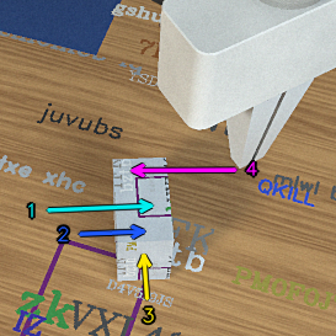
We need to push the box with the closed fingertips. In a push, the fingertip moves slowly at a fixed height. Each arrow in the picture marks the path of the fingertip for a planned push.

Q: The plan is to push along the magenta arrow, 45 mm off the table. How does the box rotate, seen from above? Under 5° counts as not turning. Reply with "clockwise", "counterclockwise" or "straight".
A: counterclockwise
